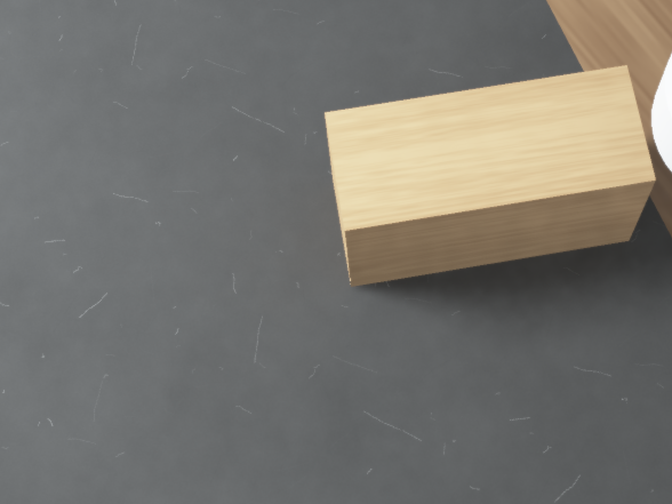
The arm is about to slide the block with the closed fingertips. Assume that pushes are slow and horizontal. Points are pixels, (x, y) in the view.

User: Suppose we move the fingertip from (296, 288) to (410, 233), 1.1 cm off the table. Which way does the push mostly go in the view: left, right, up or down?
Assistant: right

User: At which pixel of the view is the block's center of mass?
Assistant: (484, 179)

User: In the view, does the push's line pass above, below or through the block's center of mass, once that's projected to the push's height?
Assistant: Through it

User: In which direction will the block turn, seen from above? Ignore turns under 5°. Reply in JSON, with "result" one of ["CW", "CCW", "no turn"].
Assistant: {"result": "no turn"}
